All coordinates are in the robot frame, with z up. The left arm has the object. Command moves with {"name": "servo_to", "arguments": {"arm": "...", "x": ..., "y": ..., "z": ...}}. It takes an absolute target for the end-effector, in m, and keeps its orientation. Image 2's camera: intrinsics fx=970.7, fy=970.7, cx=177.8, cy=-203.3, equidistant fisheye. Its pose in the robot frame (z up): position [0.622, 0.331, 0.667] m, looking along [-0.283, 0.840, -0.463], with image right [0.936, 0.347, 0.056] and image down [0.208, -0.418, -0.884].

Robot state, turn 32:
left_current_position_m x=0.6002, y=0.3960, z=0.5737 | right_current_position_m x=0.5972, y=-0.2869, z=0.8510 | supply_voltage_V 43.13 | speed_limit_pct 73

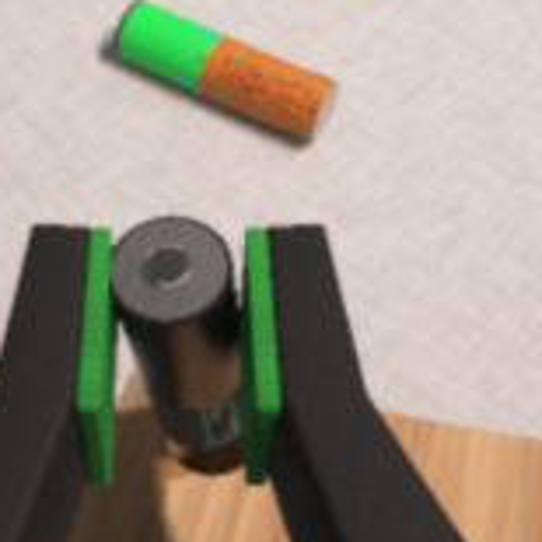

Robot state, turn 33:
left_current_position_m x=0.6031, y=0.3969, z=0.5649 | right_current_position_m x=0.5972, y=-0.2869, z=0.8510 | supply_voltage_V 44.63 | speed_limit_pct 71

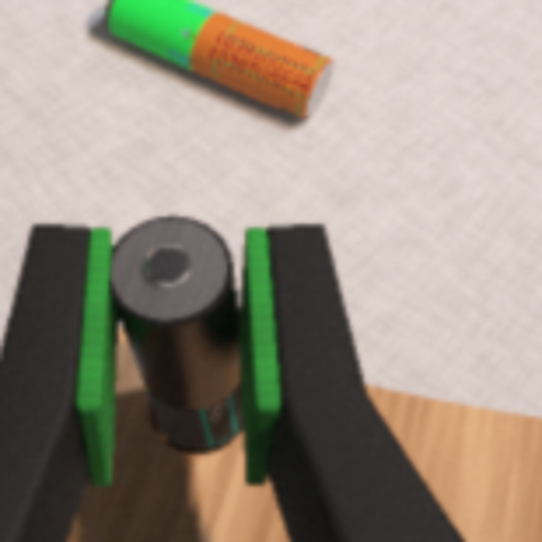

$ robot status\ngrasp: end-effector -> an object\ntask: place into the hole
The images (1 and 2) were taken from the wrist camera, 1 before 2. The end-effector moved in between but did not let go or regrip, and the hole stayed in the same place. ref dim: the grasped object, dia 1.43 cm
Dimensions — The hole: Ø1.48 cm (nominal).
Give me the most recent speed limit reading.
71%
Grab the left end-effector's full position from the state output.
x=0.6031, y=0.3969, z=0.5649
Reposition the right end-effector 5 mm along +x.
{"name": "servo_to", "arguments": {"arm": "right", "x": 0.6022, "y": -0.2869, "z": 0.8510}}
